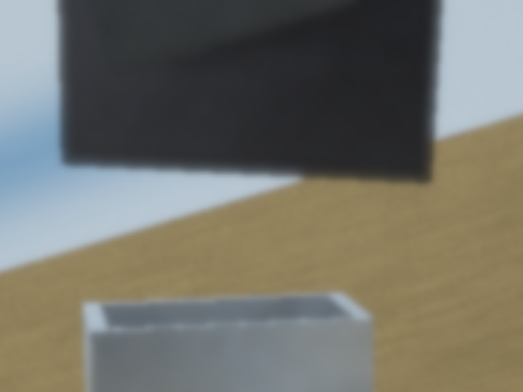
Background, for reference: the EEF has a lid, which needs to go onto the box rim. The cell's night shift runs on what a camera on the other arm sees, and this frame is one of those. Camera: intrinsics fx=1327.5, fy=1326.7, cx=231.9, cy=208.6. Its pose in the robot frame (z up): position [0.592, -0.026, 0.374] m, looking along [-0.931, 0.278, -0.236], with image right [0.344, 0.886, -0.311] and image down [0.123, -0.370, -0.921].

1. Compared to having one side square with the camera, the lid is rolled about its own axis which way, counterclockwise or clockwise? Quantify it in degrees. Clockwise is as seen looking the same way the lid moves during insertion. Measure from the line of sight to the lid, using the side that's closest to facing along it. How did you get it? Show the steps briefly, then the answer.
Across its leading end, its midline runs from [85, 143] to [431, 159]
Square to the camera, that would run from [82, 147] to [430, 154]
So it's rolled about 7° clockwise
Answer: clockwise, 7°
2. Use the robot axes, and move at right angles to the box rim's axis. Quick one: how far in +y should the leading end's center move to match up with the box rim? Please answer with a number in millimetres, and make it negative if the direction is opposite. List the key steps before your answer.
Move right ≈ -2.6 mm, along [0.35, 0.89, -0.30]
Move away from the camera ≈ 3.6 mm, along [-0.94, 0.33, -0.11]
y: -2.6 × 0.89 + 3.6 × 0.33 = -1.1 mm
Answer: -1.1
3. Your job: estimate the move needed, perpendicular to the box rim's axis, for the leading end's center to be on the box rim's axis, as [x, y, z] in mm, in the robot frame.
[-4.3, -1.1, 0.4]
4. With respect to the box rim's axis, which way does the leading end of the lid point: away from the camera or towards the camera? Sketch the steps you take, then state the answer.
If it were straight, the lid would be seen about 85° from end-on
It's seen about 76° from end-on
Its rear end leans 85 - 76 = 9° towards the camera, so its leading end points away from the camera
Answer: away
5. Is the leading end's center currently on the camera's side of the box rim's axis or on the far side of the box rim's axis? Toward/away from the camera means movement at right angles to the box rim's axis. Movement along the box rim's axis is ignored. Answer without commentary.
camera's side
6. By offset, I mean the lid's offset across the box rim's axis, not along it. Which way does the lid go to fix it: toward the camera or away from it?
Away from the camera, 3.6 mm.
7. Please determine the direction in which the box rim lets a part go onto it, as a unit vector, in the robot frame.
[0.00, -0.32, -0.95]
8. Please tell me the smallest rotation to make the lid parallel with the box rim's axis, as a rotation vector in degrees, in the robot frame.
[-2, -8, 3]
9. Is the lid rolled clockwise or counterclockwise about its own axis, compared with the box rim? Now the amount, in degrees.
clockwise, 17°
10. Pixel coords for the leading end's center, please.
[255, 151]
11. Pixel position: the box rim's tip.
[223, 311]
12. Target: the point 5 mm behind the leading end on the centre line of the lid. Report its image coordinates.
[257, 86]
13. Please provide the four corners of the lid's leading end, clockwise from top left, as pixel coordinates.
[60, 166], [107, 122], [431, 137], [432, 185]
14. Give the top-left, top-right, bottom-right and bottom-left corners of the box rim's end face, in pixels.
[83, 304], [341, 292], [373, 318], [90, 331]
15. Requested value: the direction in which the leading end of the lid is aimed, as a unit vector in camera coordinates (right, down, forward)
[-0.02, 0.96, 0.28]
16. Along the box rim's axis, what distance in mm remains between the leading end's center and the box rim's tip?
13.1 mm
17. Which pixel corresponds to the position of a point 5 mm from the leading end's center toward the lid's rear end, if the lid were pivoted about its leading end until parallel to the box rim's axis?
[255, 85]
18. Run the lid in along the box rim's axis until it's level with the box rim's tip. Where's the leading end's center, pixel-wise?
[257, 320]
